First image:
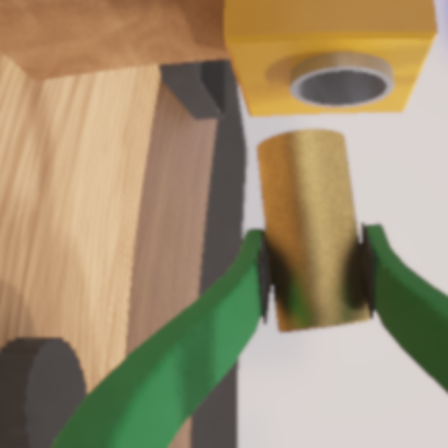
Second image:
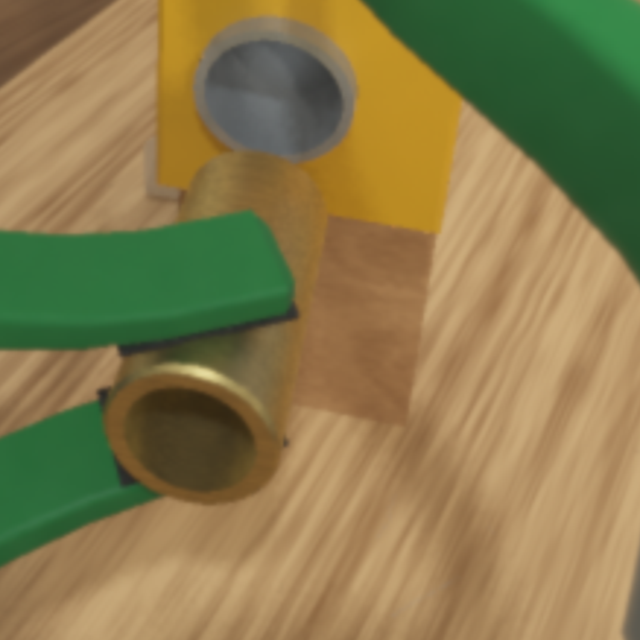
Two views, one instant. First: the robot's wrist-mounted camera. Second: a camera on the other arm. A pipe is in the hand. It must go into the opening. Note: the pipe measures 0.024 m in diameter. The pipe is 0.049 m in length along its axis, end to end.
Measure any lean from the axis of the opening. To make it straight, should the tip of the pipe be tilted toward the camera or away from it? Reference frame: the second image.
The tip should be tilted 5° toward the camera.

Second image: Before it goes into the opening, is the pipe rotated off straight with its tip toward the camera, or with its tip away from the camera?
It's rotated with its tip away from the camera.

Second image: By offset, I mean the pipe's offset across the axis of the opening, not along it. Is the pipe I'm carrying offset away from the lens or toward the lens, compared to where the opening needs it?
It's offset away from the lens.

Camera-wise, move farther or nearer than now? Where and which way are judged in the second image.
Nearer
